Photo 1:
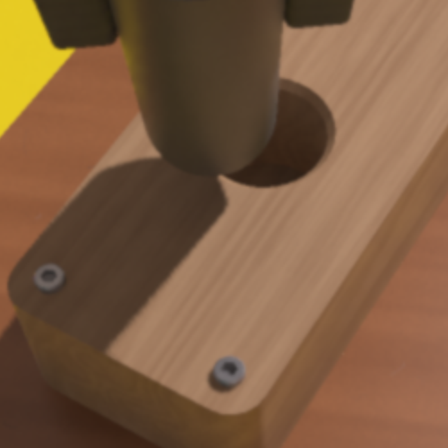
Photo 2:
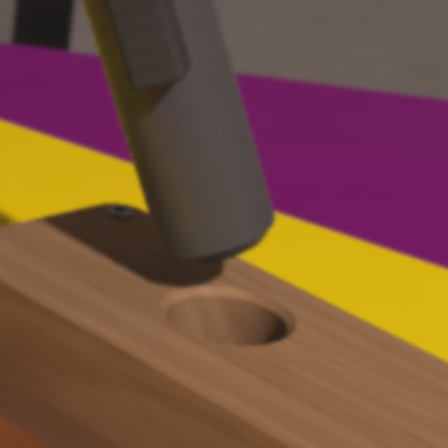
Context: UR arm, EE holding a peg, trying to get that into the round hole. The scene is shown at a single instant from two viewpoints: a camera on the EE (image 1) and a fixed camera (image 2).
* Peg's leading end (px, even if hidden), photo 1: [209, 114]
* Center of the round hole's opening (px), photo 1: [264, 131]
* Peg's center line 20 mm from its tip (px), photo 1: [203, 52]
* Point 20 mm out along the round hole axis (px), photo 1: [260, 14]
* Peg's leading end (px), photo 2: [221, 245]
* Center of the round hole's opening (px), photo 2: [227, 314]
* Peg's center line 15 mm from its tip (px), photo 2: [192, 150]
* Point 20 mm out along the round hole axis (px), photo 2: [247, 185]
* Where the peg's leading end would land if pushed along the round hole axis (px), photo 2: [214, 291]
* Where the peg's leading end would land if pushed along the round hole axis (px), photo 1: [213, 153]
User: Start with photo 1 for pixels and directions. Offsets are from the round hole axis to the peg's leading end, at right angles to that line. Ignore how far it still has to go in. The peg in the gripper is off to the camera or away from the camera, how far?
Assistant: To the camera, 3.3 mm.
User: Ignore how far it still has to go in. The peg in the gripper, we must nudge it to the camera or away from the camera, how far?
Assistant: Away from the camera, 3.3 mm.
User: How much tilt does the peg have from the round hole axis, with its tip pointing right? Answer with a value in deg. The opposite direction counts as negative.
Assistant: -0.7
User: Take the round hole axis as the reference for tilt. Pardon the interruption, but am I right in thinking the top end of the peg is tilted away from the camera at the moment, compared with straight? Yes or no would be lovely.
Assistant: No
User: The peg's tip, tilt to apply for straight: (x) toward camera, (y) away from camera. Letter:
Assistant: x
